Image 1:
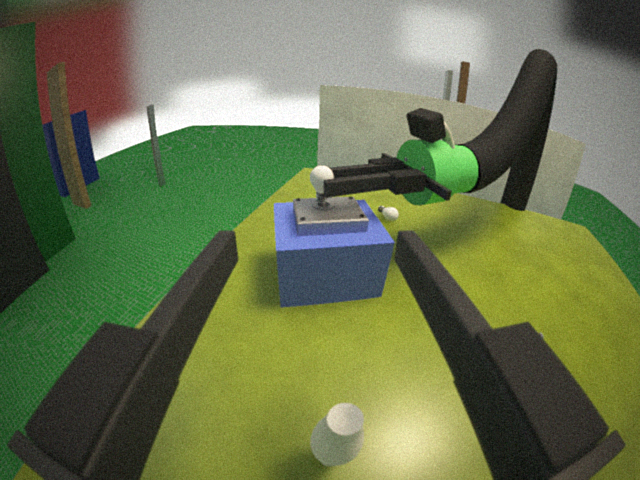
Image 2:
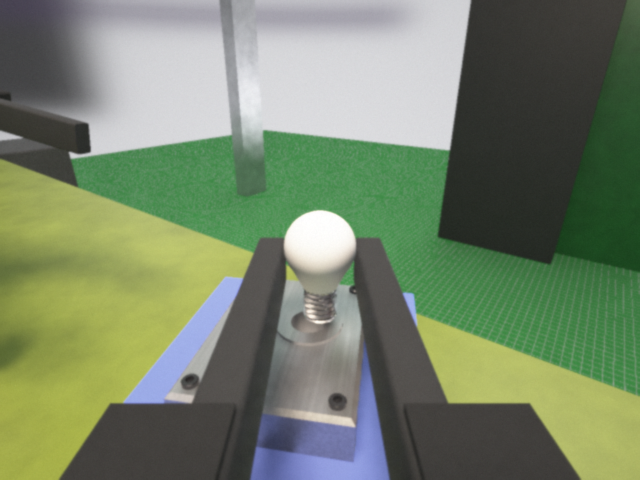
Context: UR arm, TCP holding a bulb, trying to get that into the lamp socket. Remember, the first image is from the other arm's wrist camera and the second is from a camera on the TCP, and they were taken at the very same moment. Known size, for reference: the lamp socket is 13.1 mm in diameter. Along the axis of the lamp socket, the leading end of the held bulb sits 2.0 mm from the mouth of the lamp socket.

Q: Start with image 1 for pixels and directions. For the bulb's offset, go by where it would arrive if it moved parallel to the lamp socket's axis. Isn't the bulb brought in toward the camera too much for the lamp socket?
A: No

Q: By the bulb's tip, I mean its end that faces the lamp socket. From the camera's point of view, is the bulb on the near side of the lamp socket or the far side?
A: The far side.

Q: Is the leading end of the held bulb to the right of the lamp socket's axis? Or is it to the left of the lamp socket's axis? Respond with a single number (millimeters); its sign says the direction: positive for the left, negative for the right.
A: 2.3

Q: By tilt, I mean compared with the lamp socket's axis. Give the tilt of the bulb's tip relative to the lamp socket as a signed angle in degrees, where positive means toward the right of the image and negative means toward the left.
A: +2°

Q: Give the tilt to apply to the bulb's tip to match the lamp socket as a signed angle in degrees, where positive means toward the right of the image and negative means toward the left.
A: -2°
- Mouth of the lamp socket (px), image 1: (323, 204)
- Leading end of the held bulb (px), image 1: (321, 200)
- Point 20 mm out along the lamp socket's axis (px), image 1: (324, 186)
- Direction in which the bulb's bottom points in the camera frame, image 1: [0.01, 0.84, 0.54]
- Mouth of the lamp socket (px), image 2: (309, 321)
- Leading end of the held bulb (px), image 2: (320, 314)
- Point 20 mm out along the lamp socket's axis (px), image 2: (308, 272)
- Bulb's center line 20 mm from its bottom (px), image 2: (320, 264)
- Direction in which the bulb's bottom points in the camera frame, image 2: [0.00, 0.93, 0.37]
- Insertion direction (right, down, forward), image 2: [0.00, 0.91, 0.40]
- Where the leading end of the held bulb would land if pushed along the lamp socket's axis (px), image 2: (320, 319)
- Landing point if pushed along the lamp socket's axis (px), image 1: (321, 202)

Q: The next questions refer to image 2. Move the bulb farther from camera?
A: No

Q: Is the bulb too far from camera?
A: Yes
